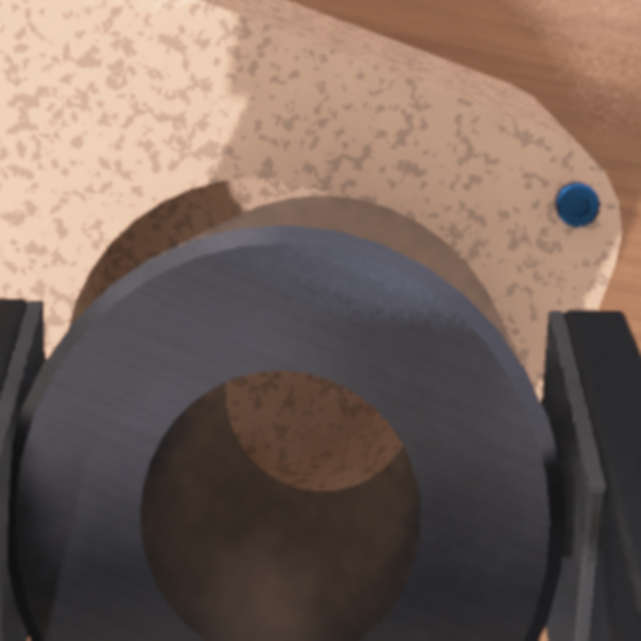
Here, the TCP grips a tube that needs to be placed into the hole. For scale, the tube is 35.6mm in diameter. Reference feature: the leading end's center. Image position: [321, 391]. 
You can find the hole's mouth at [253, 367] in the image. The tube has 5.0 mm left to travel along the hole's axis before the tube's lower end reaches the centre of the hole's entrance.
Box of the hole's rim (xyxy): [64, 178, 442, 554]
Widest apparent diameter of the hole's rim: 378 px
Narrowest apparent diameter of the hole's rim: 373 px
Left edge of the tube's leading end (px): [129, 378]
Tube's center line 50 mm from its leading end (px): [280, 515]
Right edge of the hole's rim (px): [442, 378]
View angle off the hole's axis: 17°
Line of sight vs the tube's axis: 9°
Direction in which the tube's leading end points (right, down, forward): [0.05, 0.13, 0.99]
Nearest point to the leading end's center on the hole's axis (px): [251, 383]
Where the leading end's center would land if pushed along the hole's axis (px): [321, 375]
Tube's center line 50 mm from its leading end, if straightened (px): [323, 639]
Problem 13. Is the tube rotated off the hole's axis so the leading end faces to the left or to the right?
Right
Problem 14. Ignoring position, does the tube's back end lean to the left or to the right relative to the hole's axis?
Left
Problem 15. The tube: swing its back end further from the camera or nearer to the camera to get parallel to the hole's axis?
Further
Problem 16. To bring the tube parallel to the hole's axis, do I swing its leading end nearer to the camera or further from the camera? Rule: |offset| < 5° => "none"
Nearer
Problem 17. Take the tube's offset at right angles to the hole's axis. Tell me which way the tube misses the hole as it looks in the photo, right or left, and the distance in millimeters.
Right, 6.5 millimeters
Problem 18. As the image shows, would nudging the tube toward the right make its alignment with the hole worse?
Yes
